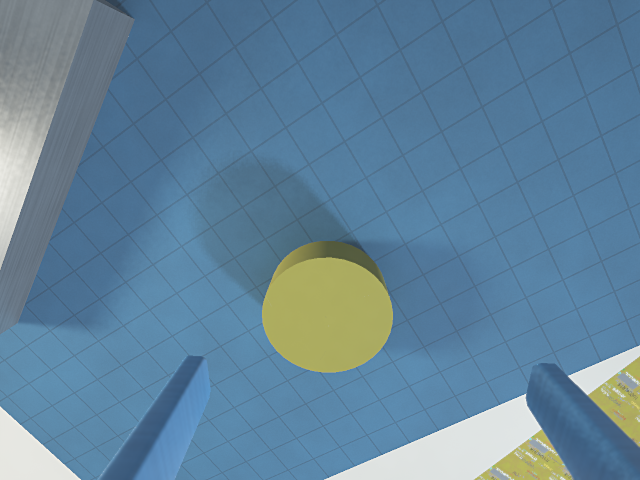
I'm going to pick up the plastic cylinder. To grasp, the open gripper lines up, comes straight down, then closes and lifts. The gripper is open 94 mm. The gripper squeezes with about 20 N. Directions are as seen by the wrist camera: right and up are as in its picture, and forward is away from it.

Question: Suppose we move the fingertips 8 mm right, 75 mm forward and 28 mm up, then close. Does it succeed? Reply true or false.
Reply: false
